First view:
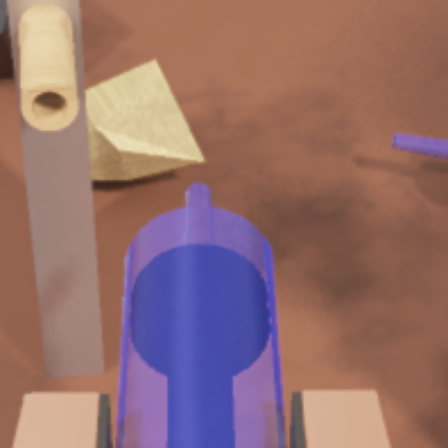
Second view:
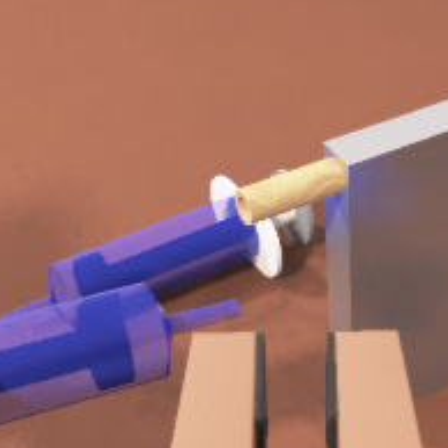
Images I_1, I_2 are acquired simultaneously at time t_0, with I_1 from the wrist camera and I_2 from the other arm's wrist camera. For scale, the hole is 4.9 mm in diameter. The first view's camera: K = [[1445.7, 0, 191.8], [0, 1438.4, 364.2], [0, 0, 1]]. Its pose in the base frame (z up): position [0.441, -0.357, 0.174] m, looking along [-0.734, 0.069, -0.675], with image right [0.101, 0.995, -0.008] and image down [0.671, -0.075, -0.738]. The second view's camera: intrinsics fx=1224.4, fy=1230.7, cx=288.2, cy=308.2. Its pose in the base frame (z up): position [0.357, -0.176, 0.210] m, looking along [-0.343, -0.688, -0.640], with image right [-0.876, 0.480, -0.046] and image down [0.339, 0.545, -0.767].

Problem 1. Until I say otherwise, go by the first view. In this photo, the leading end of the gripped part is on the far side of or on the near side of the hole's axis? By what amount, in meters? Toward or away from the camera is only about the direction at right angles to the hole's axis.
Far side, 0.0087 m
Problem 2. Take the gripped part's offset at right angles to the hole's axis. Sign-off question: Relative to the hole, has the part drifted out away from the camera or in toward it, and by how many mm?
Out away from the camera, 8.7 mm
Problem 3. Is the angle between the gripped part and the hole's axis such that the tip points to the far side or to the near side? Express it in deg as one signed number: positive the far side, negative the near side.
3
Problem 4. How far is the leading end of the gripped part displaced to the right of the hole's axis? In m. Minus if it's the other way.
0.0183
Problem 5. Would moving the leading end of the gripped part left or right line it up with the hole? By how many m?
Left, 0.0183 m
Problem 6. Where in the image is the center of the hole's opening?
(49, 107)
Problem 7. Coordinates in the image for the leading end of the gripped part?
(198, 193)
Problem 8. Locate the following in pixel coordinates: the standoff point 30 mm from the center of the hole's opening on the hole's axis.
(57, 242)
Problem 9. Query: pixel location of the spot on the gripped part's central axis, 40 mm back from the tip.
(200, 391)
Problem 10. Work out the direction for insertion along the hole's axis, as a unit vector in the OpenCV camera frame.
[-0.10, -0.67, 0.73]
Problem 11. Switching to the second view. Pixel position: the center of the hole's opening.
(243, 207)
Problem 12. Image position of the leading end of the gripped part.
(237, 307)
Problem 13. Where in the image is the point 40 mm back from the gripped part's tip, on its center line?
(31, 363)
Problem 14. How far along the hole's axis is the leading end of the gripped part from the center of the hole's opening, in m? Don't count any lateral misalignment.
0.0114 m
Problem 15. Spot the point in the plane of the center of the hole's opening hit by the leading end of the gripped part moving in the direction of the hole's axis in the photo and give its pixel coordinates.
(290, 287)
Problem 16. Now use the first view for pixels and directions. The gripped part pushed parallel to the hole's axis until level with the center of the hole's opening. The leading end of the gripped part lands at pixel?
(190, 145)
